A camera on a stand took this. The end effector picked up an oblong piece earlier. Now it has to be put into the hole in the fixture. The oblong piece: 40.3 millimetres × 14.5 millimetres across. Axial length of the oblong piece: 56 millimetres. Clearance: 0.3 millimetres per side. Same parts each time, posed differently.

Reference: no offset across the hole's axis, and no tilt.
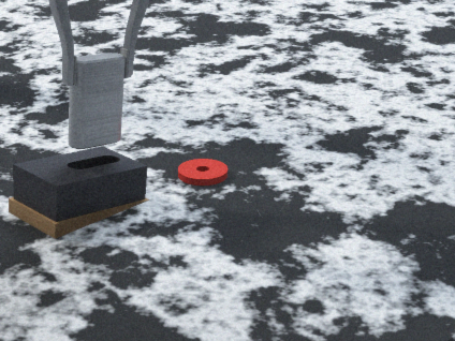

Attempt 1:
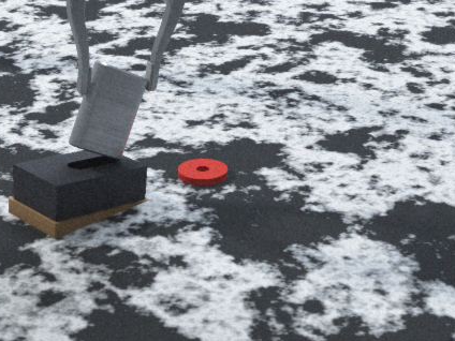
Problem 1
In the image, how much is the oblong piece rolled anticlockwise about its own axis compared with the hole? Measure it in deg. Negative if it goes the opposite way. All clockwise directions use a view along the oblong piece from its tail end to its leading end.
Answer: -11

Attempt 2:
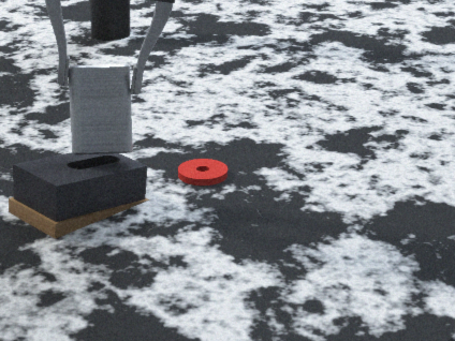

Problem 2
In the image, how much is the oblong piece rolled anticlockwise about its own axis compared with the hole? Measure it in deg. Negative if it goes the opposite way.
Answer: -33

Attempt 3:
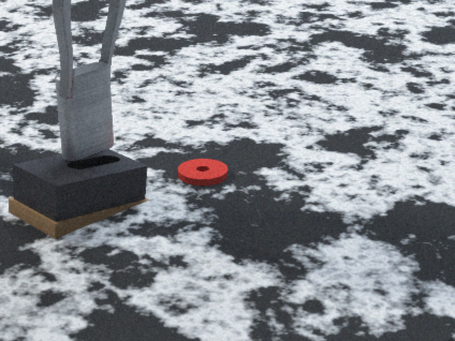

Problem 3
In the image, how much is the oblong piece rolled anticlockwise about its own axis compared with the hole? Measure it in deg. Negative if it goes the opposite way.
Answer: 1

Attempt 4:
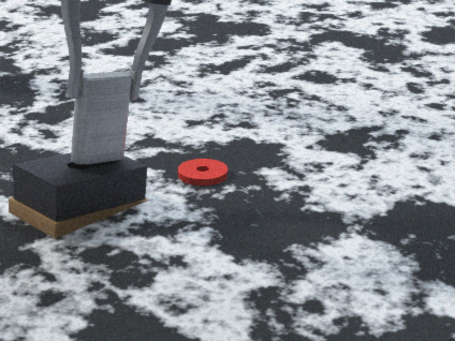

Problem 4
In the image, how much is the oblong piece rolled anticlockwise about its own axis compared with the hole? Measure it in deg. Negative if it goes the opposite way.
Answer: -2

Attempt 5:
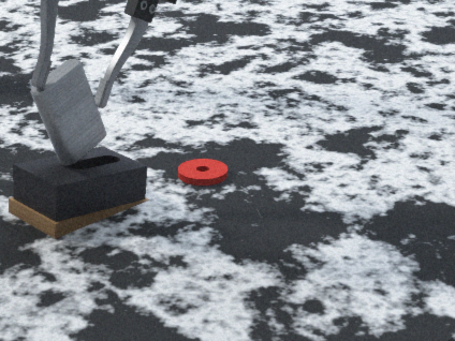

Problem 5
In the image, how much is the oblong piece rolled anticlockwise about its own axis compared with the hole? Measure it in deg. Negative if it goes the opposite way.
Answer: 5

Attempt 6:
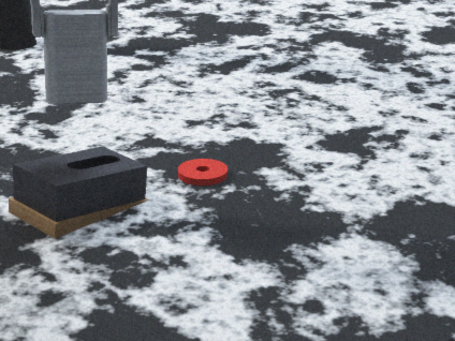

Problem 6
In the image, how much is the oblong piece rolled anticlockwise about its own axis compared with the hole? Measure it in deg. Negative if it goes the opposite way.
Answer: -26

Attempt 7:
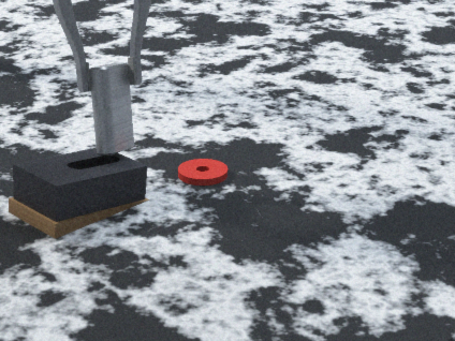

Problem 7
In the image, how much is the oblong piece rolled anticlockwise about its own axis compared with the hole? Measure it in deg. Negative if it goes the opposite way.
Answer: 25
